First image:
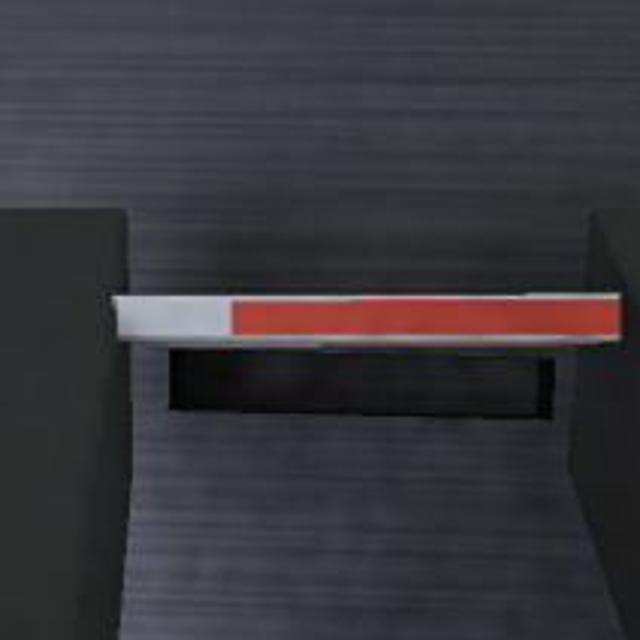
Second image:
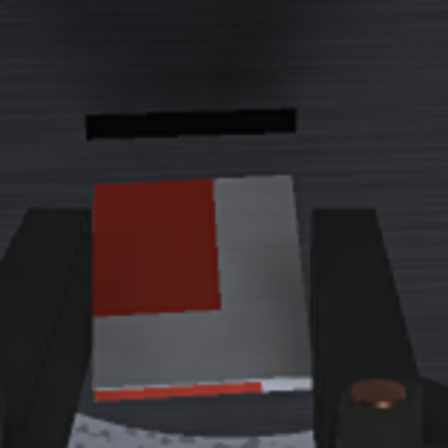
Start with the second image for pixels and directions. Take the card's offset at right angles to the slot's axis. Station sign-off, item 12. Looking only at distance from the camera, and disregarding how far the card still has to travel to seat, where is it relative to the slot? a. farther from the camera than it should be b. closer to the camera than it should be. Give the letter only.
a

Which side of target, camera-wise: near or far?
Far.

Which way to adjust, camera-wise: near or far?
Near.
